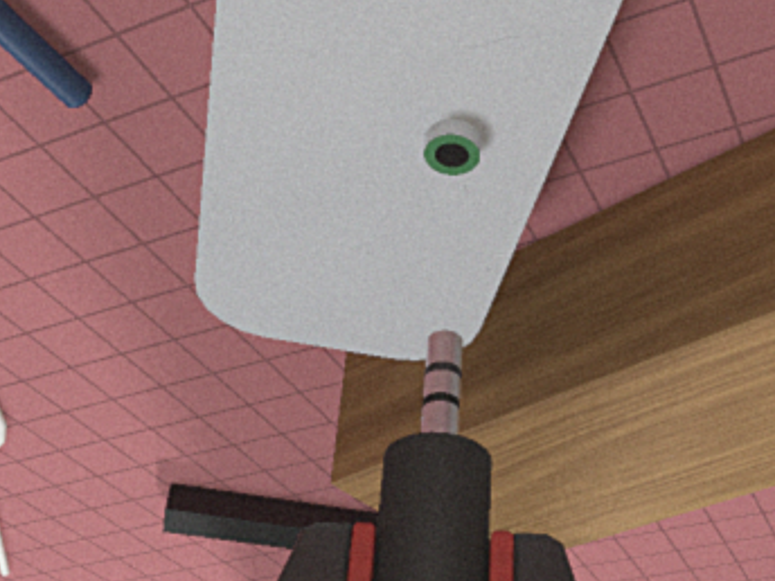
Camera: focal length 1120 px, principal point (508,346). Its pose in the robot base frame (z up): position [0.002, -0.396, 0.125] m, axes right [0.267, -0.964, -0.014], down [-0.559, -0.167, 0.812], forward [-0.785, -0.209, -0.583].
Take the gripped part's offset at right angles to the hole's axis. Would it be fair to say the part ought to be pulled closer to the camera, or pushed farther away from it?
pushed
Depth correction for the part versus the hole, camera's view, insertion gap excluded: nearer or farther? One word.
farther
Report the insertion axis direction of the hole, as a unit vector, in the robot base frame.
[0.00, 0.00, -1.00]
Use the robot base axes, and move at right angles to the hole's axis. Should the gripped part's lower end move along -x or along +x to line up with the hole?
-x
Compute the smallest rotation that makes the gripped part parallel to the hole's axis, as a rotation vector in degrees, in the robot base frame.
[0, 0, 0]
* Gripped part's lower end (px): (445,336)
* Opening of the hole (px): (452,155)
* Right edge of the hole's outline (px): (469,156)
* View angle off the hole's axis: 45 degrees
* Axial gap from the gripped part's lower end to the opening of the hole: 33.4 mm
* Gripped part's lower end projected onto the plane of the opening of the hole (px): (458,104)
